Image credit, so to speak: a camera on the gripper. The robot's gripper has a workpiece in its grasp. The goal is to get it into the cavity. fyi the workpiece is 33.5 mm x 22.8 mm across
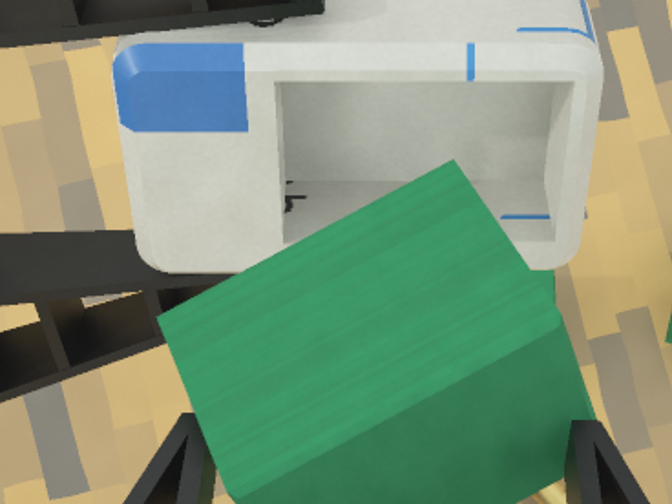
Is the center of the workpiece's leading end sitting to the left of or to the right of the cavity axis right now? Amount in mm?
10 mm left
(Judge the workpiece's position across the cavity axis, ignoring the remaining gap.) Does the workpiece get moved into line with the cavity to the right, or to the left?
right
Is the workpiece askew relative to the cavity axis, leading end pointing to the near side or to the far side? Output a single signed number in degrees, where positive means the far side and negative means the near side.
-1
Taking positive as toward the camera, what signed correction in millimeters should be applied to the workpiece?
-3 mm
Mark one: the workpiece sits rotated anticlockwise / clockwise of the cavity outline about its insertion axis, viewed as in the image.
anticlockwise
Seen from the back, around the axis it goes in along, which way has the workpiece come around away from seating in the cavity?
Counterclockwise
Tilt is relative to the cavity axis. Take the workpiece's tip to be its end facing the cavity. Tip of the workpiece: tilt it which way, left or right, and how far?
20° to the right
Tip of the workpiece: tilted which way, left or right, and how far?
20° to the left
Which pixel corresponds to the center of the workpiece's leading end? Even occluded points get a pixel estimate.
(340, 304)
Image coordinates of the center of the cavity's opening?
(422, 166)
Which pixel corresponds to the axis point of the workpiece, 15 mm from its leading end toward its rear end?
(392, 400)
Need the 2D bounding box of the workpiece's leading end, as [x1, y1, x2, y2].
[163, 162, 498, 431]
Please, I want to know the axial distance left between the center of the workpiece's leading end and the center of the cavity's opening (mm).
28
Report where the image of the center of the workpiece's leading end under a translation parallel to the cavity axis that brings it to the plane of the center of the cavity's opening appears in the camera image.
(339, 150)
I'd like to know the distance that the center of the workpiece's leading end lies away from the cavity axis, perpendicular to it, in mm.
10
